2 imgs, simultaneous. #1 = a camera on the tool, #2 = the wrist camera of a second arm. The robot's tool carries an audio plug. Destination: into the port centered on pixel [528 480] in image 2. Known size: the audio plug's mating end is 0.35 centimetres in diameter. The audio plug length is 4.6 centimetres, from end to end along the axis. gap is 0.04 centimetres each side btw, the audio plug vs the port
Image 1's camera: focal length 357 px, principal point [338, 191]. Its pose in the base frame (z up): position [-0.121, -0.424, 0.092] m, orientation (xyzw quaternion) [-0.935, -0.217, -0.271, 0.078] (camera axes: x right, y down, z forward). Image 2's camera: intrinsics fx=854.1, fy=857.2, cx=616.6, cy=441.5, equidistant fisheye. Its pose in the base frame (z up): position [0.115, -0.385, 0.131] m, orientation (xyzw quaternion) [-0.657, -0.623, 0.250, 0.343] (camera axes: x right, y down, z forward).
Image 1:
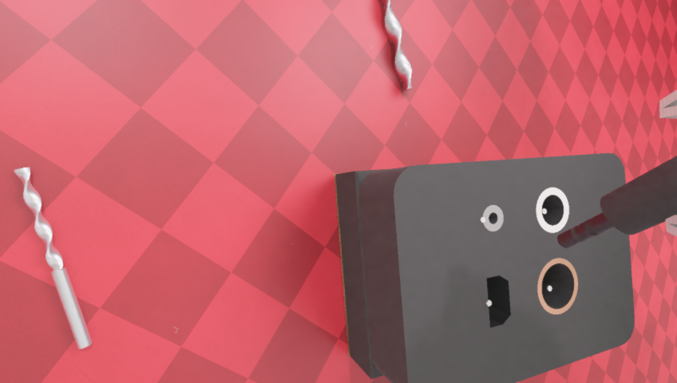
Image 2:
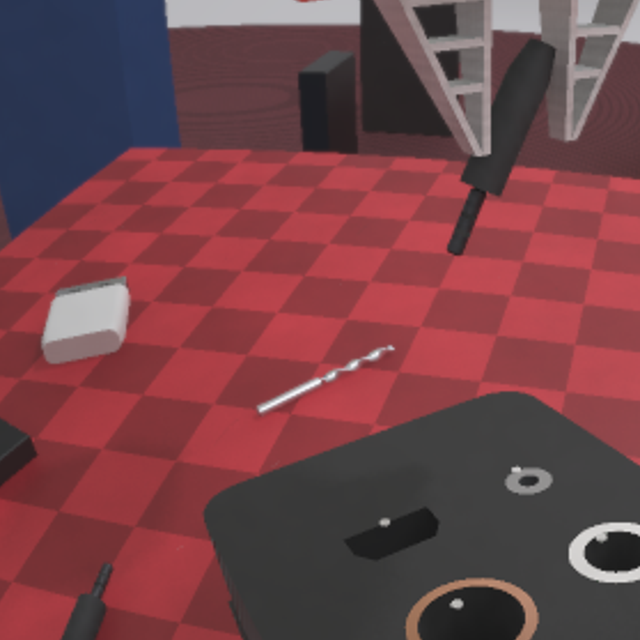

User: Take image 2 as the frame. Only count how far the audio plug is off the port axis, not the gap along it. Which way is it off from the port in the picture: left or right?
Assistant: Left
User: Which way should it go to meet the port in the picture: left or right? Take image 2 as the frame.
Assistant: Right
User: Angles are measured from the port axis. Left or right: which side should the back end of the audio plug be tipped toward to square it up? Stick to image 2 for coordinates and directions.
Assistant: Left
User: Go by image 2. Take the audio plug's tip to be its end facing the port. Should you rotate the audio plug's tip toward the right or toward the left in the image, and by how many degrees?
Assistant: Toward the right, 27°
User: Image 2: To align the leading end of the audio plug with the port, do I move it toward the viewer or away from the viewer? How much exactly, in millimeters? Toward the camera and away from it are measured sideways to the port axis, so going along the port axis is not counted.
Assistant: 19 mm toward
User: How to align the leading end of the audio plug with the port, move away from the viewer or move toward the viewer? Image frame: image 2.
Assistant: Toward
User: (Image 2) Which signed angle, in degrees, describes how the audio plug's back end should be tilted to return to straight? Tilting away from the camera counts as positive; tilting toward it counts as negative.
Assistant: -12°
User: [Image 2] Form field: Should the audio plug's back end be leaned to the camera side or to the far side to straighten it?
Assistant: The back end should be leaned 12° to the camera side.
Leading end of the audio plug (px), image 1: [562, 242]
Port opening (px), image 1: [493, 218]
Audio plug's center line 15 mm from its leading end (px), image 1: [624, 212]
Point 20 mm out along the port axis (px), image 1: [541, 222]
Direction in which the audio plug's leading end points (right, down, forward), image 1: [-0.30, 0.51, 0.81]
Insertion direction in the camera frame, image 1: [-0.35, 0.01, 0.94]
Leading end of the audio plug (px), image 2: [453, 254]
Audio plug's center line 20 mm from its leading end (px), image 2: [491, 161]
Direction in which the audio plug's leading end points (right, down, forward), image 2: [-0.39, 0.89, 0.21]
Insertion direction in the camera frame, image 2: [0.03, 0.86, 0.50]
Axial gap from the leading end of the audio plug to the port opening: 43 mm
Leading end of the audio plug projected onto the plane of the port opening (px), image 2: [475, 440]
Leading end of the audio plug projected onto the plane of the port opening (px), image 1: [444, 226]
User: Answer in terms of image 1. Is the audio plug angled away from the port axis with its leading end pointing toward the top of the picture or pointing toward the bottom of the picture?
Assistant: Down
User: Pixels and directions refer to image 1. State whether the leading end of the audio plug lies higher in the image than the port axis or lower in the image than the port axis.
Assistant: Lower
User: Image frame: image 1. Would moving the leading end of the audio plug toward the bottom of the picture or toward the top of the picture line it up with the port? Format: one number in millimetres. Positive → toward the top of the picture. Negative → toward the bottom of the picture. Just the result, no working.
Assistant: 5
